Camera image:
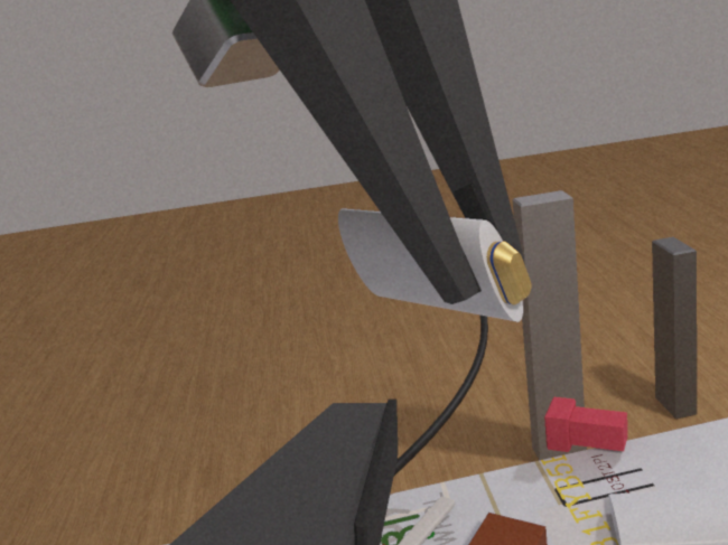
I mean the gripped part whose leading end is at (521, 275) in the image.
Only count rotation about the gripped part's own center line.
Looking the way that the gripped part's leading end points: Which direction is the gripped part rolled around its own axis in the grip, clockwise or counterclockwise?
clockwise
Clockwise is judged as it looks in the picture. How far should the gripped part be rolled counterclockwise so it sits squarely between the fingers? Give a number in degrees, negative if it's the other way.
-19
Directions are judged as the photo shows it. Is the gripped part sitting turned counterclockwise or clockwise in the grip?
counterclockwise
